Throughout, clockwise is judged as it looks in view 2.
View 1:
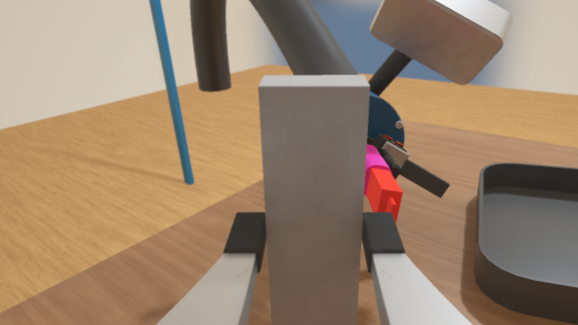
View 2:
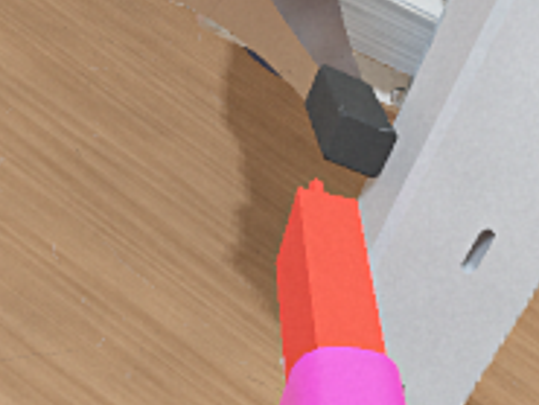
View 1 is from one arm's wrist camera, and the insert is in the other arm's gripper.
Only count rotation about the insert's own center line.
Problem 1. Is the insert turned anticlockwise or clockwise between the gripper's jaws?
Clockwise
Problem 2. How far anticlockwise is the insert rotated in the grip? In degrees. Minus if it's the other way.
-22
